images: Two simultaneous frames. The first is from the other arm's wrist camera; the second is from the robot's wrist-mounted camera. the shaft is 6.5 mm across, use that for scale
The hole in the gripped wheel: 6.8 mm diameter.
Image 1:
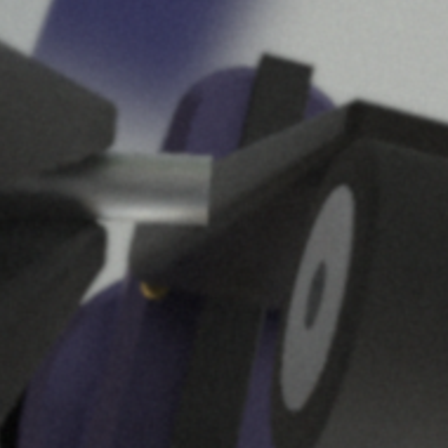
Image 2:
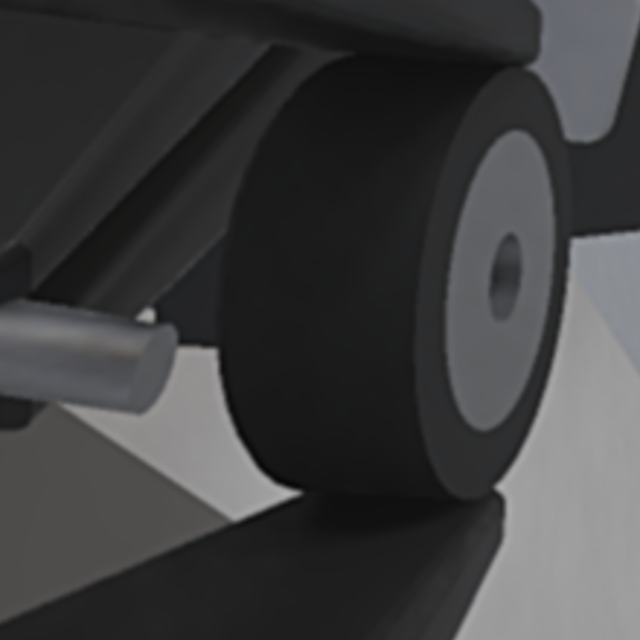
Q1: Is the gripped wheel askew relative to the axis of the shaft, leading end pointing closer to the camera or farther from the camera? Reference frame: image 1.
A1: closer
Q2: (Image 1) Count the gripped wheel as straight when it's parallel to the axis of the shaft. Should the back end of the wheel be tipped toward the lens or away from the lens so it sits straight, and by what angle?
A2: Toward the lens, 7°
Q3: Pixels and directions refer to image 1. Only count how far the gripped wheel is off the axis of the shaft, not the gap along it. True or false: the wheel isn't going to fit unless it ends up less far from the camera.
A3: False
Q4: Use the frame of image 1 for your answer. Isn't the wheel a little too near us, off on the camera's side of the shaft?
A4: Yes
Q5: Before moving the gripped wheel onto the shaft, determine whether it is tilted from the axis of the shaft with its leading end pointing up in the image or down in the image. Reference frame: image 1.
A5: up
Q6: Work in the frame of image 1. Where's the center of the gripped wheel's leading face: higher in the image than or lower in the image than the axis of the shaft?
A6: lower
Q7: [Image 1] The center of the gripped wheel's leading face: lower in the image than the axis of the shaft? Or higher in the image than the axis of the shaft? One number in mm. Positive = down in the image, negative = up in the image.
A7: 9.6
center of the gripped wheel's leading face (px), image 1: [315, 295]
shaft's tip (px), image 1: [209, 190]
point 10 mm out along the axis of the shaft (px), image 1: [315, 194]
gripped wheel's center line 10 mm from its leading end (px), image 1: [413, 314]
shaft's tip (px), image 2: [154, 369]
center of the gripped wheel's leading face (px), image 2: [334, 267]
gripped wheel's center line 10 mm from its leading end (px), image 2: [473, 276]
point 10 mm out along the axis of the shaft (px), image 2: [302, 393]
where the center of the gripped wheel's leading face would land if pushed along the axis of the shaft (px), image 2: [180, 240]
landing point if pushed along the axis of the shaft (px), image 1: [201, 293]
